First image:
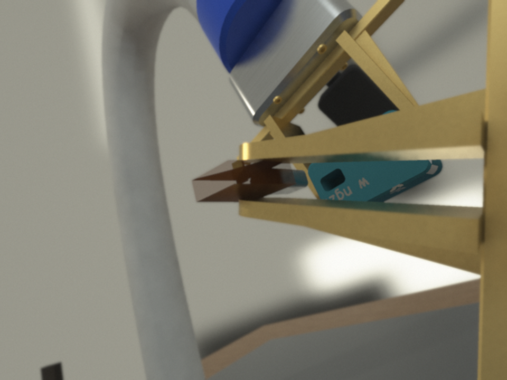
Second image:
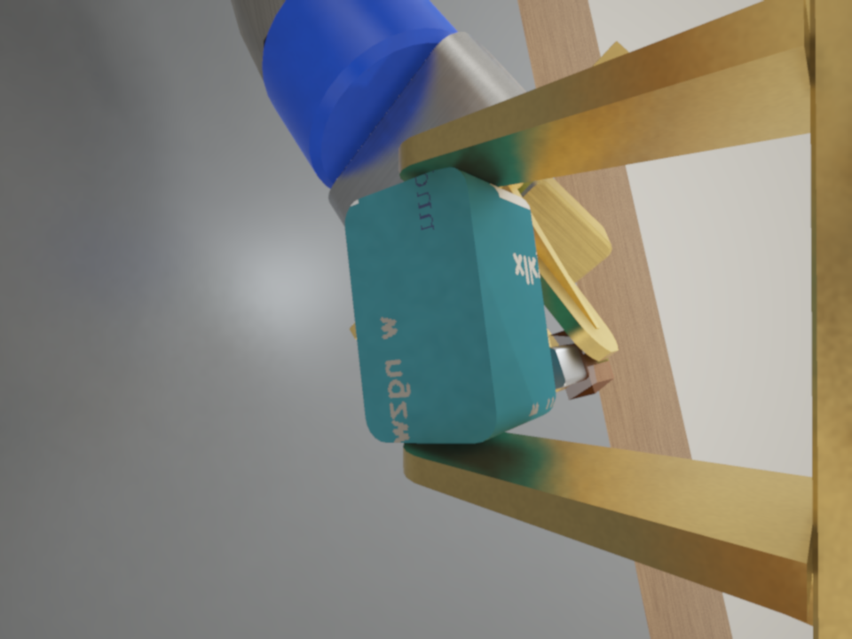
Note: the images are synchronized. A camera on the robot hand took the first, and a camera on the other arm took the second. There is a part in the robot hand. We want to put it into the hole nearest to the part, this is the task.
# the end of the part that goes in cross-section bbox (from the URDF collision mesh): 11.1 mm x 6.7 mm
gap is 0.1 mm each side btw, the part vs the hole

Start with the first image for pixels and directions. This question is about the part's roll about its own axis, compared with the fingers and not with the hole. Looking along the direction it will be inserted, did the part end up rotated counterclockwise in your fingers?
Yes
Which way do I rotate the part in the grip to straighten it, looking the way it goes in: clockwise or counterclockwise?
clockwise
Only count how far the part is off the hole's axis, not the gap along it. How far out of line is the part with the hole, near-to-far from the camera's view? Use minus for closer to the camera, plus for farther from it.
+1.8 mm
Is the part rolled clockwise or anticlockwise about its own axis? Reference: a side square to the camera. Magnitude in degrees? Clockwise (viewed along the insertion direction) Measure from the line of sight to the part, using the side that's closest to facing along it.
Anticlockwise, 19.5°
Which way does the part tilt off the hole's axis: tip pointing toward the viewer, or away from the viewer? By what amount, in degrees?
0.0°
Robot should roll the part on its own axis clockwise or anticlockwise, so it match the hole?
anticlockwise
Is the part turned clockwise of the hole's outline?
Yes.
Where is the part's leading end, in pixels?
(295, 182)
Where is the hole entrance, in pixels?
(332, 180)
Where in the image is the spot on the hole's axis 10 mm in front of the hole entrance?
(321, 180)
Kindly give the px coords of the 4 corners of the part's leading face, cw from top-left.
(281, 178), (304, 169), (309, 185), (286, 194)
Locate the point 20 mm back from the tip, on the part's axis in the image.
(261, 182)
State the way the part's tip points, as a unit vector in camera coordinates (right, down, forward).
[0.64, -0.01, 0.77]
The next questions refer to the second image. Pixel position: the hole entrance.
(500, 371)
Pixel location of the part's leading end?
(549, 369)
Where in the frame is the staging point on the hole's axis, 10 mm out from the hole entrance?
(519, 367)
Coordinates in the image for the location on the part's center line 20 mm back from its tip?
(575, 362)
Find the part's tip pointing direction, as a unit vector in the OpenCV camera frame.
[-0.57, 0.00, -0.82]
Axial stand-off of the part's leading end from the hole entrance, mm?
27.7 mm
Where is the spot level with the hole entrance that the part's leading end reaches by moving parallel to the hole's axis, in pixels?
(501, 380)
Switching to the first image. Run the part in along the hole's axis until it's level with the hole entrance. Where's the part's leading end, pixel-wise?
(328, 182)
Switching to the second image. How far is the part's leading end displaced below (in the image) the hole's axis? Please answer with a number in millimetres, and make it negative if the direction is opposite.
2.1
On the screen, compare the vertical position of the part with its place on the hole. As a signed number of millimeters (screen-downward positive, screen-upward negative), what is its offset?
+2.1 mm
